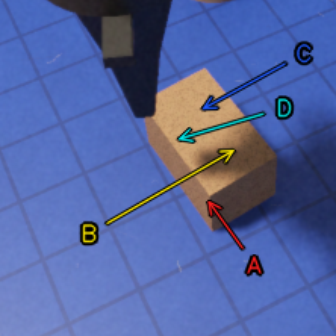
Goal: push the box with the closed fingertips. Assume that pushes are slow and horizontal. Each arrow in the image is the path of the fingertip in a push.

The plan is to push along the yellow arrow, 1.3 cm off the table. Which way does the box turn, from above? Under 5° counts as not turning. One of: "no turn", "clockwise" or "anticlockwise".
anticlockwise
